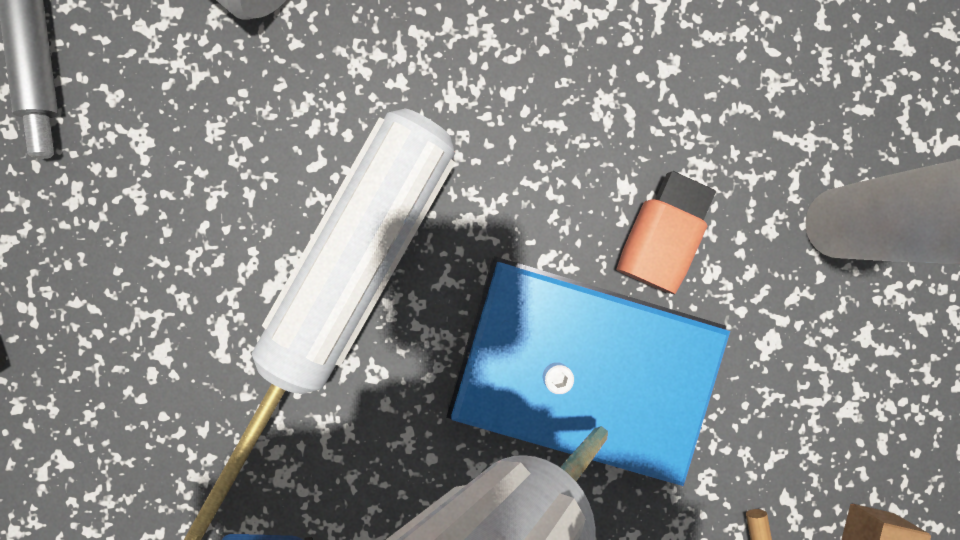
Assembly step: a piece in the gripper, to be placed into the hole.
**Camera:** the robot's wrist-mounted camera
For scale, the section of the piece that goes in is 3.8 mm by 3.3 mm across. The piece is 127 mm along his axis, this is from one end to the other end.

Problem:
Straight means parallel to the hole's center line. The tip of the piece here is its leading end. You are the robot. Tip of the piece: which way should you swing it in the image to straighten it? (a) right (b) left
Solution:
b
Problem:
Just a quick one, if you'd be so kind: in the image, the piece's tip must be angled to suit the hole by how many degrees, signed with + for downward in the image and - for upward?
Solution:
-2°
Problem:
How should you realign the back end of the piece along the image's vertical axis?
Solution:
Tilt it down
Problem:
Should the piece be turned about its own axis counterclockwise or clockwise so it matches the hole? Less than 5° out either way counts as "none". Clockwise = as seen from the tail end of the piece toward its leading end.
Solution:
Clockwise
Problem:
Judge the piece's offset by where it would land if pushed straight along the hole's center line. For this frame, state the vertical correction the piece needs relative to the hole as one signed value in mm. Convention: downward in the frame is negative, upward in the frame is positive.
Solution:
+11 mm
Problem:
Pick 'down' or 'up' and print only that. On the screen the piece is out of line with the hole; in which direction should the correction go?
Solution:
up
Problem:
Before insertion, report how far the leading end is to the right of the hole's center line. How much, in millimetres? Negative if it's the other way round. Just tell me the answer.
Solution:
8
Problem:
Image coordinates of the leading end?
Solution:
(600, 433)
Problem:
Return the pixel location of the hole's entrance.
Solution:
(559, 380)
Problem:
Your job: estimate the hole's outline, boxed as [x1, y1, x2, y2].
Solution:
[551, 372, 567, 388]
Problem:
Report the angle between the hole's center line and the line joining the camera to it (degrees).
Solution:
15°
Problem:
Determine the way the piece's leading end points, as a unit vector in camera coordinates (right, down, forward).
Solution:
[0.37, 0.02, 0.93]
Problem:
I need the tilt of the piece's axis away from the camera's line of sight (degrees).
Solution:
17°
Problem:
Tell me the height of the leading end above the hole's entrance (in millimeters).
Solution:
7 mm
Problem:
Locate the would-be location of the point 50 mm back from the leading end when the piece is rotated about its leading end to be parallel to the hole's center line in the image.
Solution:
(680, 529)
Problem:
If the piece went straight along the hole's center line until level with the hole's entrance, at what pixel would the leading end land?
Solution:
(594, 425)
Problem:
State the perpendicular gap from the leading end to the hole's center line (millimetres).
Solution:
14 mm
